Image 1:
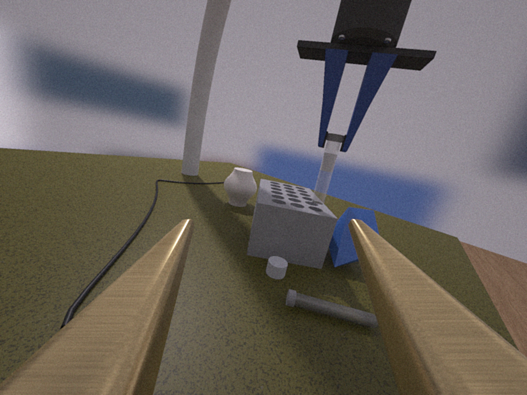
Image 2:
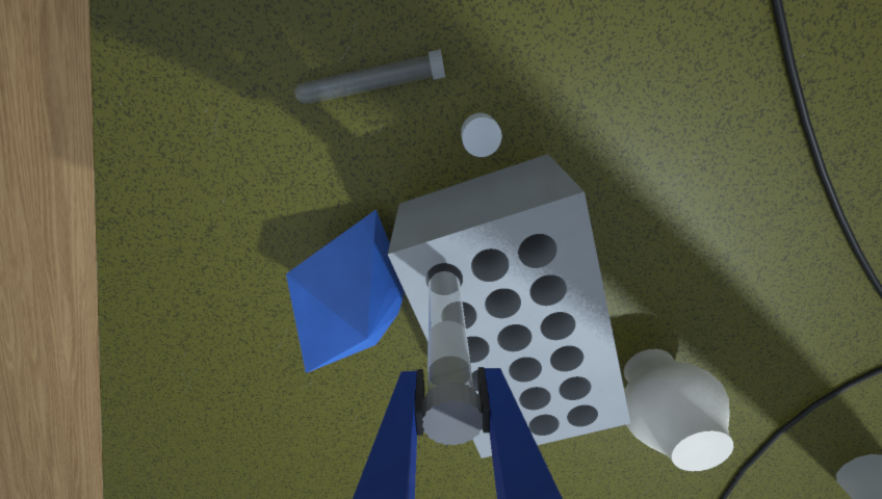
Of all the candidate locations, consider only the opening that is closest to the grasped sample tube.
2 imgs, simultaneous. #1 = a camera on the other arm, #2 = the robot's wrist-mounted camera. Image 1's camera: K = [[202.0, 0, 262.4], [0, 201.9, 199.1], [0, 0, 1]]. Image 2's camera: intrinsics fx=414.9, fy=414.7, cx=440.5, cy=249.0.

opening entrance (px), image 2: (444,279)
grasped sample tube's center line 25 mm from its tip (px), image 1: (323,180)
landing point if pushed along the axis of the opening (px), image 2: (443,274)
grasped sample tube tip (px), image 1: (317,202)
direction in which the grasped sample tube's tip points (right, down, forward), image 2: [-0.03, -0.43, 0.90]
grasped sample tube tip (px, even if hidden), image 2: (444,284)
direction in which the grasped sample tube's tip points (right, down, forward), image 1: [-0.17, 0.94, 0.29]
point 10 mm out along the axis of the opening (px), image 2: (444,291)
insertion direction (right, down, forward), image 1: [-0.20, 0.94, 0.27]
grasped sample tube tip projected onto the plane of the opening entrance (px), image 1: (315,209)

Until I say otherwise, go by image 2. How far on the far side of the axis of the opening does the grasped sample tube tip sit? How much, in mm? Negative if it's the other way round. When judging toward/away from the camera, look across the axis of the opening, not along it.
-2.7
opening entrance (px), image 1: (315,209)
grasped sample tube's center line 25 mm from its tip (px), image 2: (446,318)

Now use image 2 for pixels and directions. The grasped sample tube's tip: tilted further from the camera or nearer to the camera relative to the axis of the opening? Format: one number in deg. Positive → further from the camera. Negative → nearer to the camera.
+1.3
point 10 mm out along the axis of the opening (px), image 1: (318,200)

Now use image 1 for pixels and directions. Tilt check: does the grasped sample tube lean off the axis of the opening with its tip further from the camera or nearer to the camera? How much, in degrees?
1.3 degrees further
